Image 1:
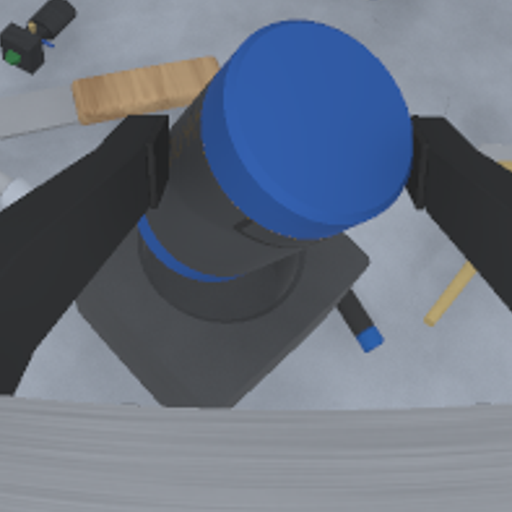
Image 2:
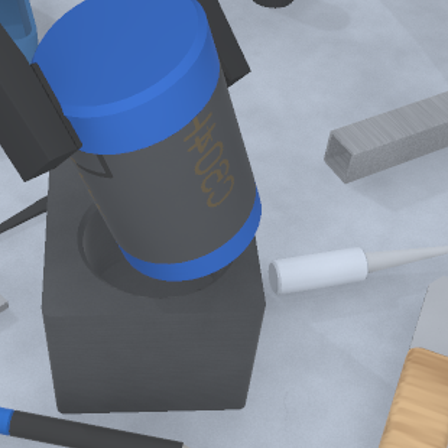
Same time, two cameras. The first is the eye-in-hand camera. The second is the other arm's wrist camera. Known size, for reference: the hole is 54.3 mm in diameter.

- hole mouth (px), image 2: [157, 235]
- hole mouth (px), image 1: [222, 241]
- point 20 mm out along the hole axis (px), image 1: [230, 214]
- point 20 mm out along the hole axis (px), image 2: [159, 195]
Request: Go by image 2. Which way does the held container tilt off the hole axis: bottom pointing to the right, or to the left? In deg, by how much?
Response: right, 18°
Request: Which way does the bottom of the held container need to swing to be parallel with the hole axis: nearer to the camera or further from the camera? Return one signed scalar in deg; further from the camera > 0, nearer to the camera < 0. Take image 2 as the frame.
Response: -5
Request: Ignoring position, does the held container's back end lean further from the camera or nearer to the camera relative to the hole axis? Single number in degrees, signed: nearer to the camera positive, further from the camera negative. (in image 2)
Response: 5
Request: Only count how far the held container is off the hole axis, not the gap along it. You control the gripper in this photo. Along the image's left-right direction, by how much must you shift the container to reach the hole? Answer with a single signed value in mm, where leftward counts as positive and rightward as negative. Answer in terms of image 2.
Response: +11.2 mm
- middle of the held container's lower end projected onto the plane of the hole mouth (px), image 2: [188, 238]
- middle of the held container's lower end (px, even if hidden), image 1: [206, 206]
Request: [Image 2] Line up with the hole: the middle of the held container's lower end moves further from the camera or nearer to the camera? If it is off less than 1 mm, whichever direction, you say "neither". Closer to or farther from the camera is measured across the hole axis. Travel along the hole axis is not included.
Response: neither
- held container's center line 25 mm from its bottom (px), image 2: [170, 176]
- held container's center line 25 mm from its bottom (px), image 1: [235, 184]
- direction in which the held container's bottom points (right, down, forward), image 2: [0.30, 0.51, 0.80]
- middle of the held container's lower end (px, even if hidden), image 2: [189, 223]
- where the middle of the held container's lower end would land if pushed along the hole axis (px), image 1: [204, 216]
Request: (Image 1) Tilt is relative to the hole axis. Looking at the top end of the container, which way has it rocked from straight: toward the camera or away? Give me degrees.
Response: Toward the camera, 7°
